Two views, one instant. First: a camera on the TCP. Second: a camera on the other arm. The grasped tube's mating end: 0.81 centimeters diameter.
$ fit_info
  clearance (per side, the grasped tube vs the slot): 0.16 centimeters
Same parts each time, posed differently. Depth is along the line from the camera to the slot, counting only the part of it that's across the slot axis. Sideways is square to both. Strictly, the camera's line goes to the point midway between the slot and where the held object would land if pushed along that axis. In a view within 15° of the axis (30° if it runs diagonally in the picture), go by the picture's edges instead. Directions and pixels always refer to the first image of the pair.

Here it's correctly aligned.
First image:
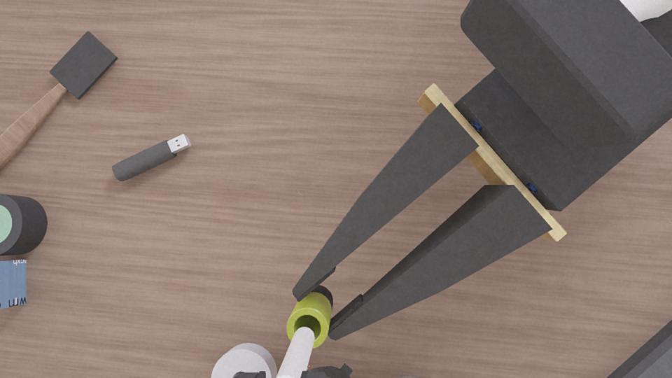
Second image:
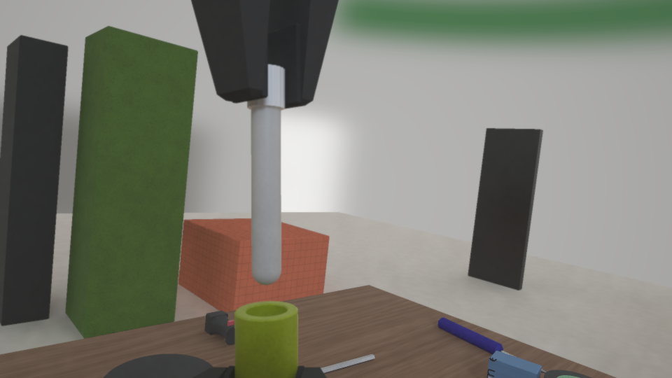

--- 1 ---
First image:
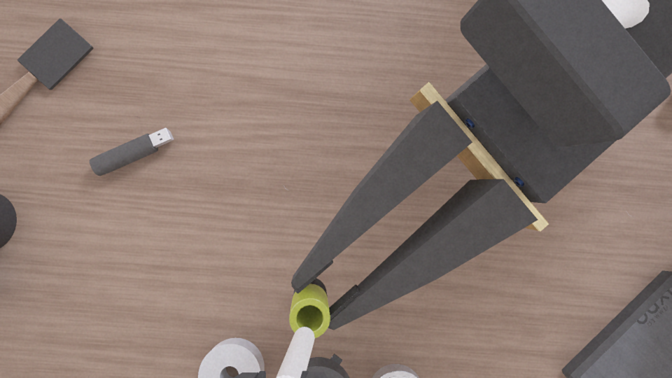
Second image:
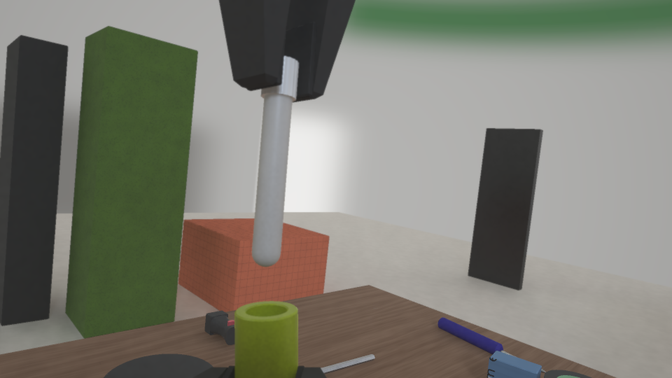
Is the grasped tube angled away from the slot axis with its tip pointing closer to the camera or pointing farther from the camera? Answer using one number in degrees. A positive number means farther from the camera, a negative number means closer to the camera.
0

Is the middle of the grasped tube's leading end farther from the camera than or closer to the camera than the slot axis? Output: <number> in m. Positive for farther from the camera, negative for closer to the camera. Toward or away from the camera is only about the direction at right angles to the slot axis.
0.0027
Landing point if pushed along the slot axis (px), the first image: [305, 325]
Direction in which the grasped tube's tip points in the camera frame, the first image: [0.03, 0.01, 1.00]

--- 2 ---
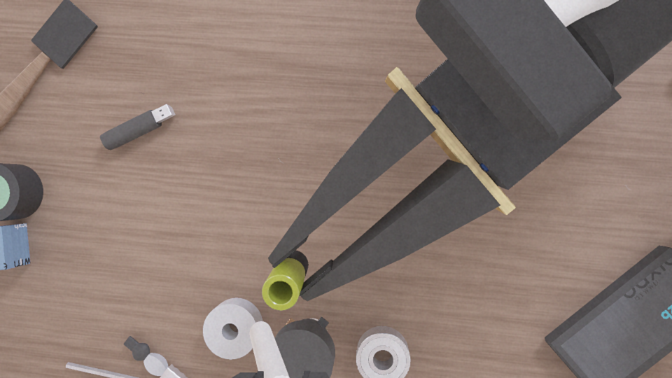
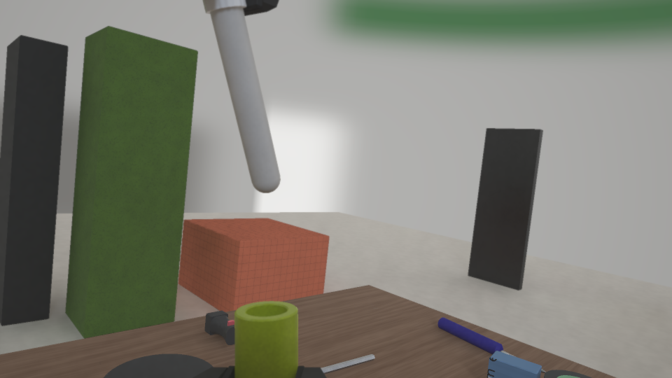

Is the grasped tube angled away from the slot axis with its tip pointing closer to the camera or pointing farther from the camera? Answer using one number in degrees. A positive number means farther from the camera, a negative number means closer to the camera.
12

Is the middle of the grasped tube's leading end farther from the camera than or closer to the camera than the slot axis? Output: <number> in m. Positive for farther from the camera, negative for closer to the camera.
0.0031
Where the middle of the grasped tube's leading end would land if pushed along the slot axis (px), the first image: [274, 297]
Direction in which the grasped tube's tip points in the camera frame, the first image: [-0.30, -0.05, 0.95]

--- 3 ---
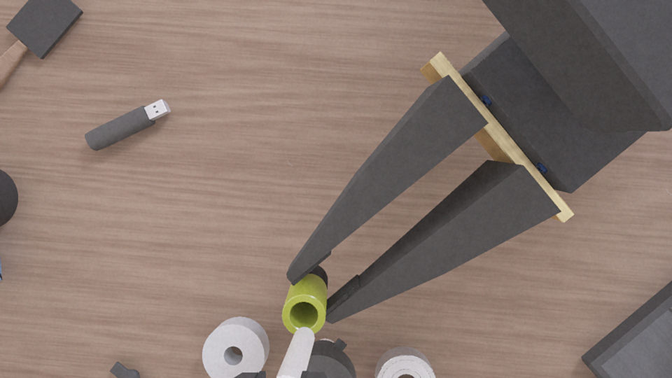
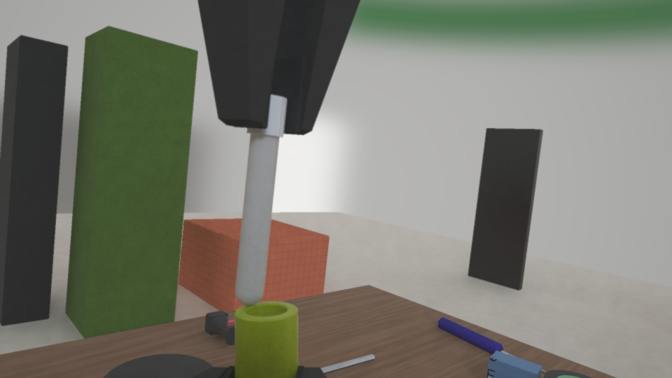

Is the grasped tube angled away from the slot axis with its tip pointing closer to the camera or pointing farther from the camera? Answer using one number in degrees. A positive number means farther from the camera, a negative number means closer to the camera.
6

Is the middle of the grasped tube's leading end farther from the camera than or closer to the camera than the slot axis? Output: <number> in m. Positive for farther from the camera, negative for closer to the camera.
0.0073
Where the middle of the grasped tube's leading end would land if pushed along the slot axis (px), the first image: [305, 334]
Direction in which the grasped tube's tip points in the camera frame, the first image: [0.03, 0.01, 1.00]

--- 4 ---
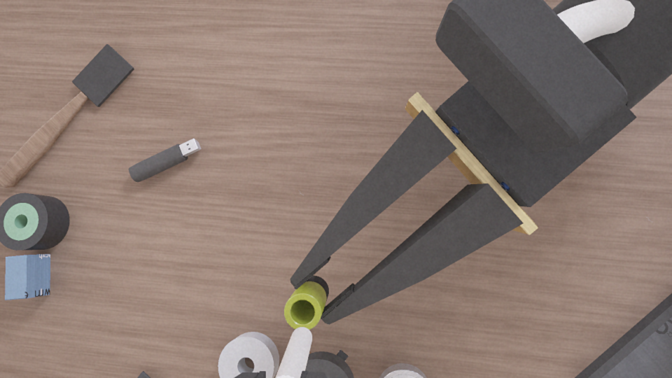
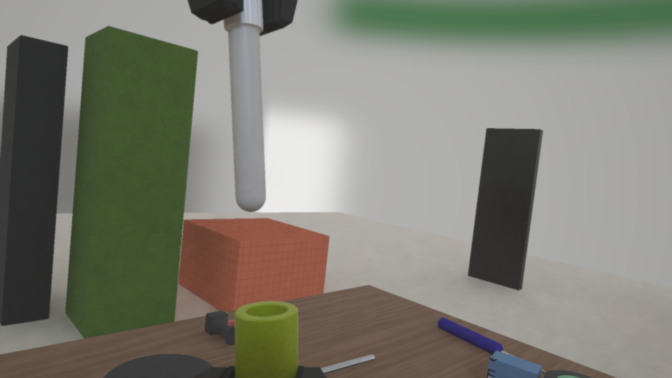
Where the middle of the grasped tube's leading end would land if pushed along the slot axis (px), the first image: [311, 315]
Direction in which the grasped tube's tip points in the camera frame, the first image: [0.02, 0.01, 1.00]

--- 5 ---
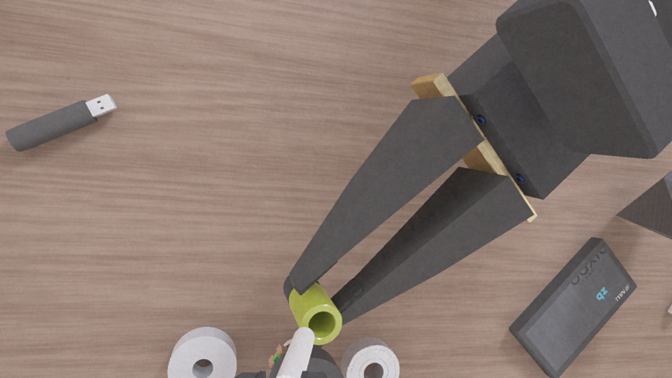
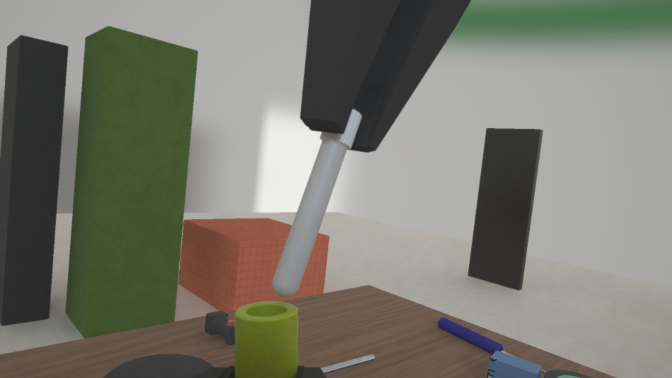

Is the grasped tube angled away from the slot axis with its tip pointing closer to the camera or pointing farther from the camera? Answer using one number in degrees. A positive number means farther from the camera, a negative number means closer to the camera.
16
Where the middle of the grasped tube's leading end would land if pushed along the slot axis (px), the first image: [304, 332]
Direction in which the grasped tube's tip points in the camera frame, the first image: [0.03, 0.01, 1.00]
